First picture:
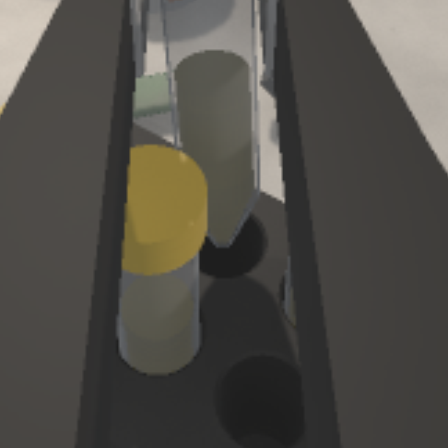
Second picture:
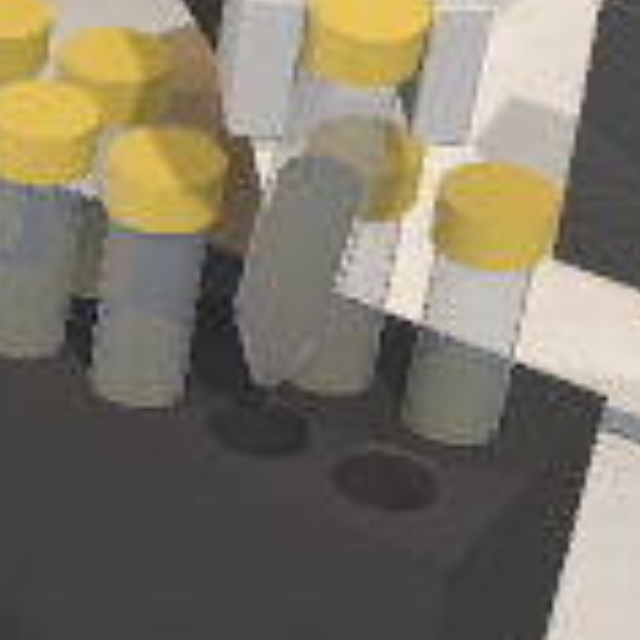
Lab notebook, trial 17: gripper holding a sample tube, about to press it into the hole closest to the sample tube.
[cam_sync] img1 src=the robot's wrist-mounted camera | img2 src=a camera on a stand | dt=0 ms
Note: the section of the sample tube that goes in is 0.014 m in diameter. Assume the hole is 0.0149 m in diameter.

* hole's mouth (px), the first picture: [224, 239]
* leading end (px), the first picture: [222, 240]
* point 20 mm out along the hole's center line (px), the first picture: [225, 170]
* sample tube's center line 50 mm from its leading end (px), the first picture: [207, 2]
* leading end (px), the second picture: [265, 380]
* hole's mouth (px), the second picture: [260, 426]
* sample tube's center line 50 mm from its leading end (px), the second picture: [339, 105]
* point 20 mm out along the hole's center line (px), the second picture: [279, 310]
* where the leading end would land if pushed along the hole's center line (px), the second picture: [260, 411]
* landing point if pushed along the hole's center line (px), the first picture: [222, 257]
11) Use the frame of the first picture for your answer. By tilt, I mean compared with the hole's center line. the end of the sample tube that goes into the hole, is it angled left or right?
right
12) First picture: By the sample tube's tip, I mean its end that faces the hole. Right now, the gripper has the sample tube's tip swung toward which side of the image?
Right
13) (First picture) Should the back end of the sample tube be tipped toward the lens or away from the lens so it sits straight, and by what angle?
Toward the lens, 8°
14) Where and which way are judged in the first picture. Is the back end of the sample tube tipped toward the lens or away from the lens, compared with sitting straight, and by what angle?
Away from the lens, 8°
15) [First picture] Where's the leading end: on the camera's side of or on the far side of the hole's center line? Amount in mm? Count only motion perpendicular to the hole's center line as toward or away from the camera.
camera's side, 4 mm
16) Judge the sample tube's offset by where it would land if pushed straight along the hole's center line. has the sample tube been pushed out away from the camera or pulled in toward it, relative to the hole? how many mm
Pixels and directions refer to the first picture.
pulled in toward the camera, 4 mm
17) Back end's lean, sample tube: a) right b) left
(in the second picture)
a
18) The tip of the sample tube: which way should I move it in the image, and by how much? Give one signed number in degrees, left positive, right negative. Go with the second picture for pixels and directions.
-4°
